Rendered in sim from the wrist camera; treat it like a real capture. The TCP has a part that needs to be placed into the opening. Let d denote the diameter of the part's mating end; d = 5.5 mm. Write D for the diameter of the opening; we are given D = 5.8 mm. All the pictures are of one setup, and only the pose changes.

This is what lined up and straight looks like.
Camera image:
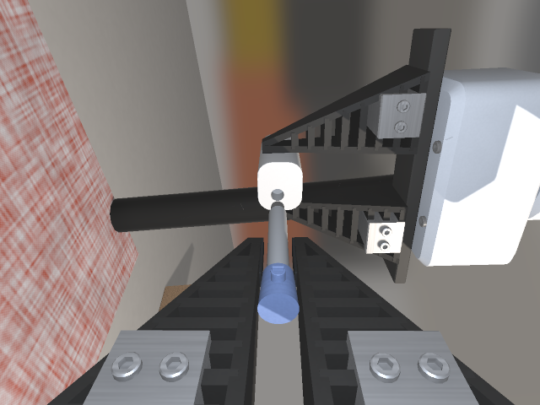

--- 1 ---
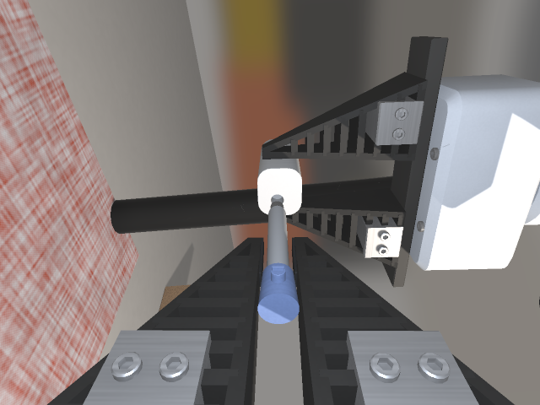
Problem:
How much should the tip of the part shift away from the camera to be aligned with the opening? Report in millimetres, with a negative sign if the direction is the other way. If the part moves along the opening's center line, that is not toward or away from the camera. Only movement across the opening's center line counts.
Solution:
+3.0
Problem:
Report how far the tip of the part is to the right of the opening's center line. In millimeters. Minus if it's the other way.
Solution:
-0.1

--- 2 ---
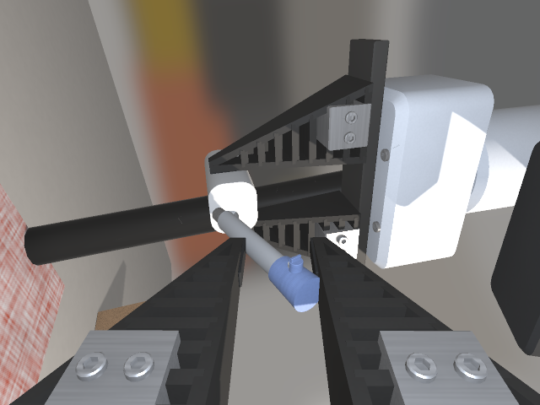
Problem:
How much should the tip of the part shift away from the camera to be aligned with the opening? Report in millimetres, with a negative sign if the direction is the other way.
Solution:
+3.8
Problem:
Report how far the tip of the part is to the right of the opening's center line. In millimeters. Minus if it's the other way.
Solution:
-5.2

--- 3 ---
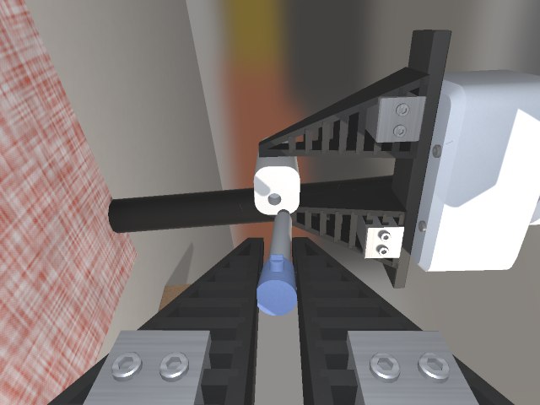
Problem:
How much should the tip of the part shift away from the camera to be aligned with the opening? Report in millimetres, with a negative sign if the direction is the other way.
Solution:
-3.2
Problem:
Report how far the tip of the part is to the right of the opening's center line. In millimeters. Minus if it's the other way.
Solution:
+3.8

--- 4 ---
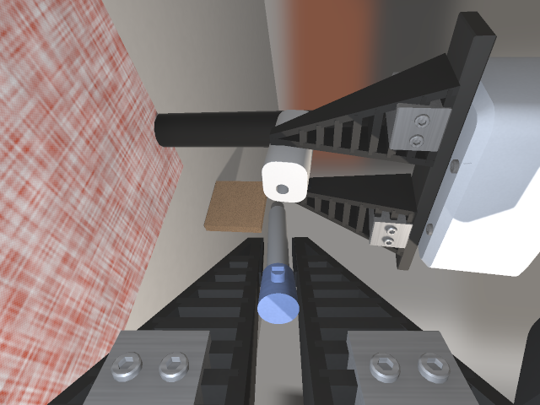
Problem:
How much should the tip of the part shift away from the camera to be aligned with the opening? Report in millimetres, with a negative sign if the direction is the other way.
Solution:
+1.7

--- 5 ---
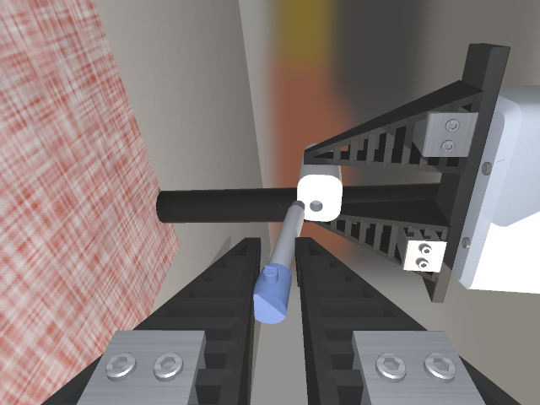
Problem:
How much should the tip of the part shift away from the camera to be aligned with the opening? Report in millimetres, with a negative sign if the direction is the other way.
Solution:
+6.1
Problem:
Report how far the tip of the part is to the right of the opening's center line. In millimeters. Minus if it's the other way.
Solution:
-7.4

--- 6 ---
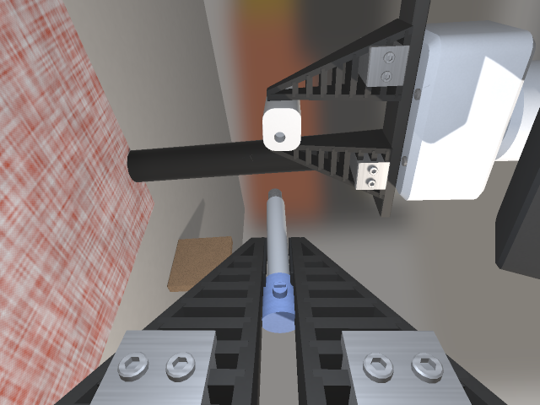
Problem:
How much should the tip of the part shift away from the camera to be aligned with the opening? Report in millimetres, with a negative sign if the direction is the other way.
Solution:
-3.0
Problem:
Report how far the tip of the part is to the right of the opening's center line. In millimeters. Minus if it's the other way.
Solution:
-0.6

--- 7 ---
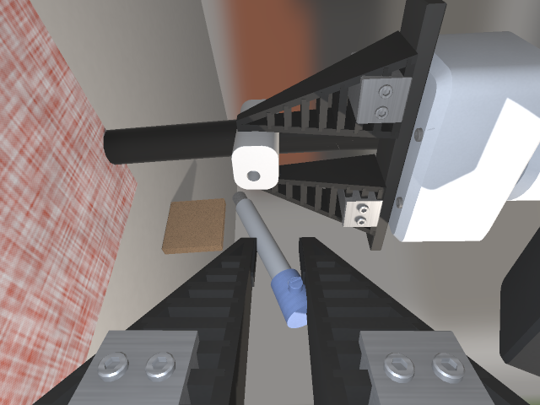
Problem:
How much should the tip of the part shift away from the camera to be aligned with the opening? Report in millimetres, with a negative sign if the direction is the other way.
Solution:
+0.8
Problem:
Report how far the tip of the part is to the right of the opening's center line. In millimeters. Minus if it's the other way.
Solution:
-5.0
